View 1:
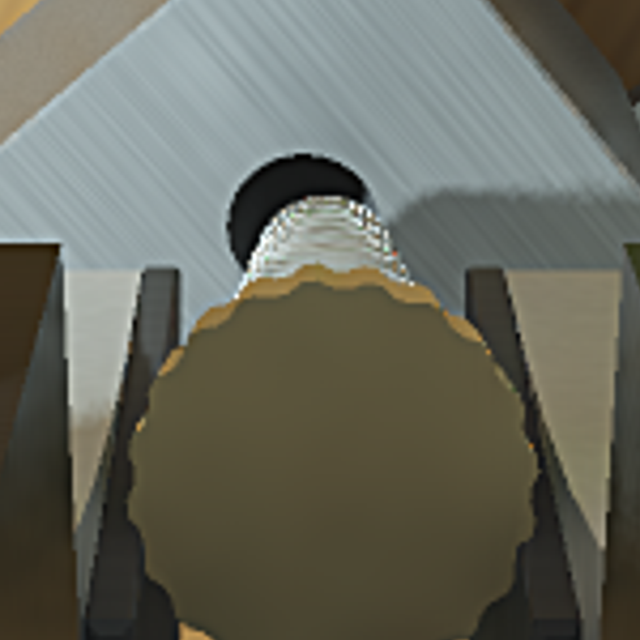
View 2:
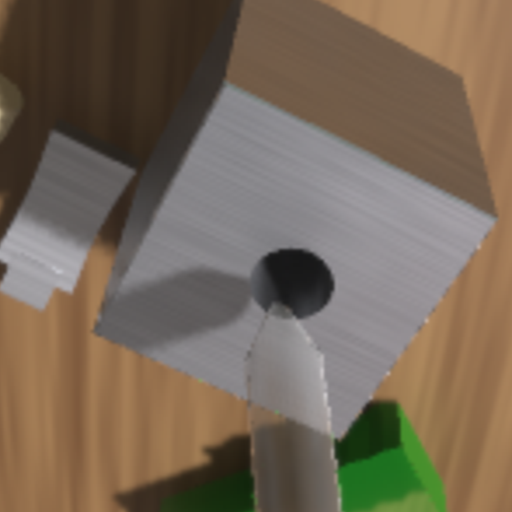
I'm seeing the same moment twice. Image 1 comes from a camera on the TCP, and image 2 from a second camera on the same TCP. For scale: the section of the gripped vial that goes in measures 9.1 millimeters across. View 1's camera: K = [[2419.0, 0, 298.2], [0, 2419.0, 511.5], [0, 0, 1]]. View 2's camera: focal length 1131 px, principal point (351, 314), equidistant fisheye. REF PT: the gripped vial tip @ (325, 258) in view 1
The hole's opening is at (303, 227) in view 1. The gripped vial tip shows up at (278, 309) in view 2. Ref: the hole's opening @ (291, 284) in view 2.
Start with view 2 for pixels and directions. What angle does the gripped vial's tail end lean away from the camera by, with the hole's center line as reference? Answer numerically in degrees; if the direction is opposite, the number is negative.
15

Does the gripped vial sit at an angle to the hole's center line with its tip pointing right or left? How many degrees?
Left, 7 degrees

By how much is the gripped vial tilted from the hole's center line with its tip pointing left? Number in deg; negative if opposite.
7
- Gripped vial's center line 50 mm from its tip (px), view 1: (327, 326)
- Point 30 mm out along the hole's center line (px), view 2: (283, 441)
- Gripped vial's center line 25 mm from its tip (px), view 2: (296, 483)
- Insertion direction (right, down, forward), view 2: [-0.01, -0.56, 0.83]
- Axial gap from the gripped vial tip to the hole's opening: 5.3 mm
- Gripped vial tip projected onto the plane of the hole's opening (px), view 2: (279, 285)
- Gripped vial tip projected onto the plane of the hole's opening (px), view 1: (324, 232)
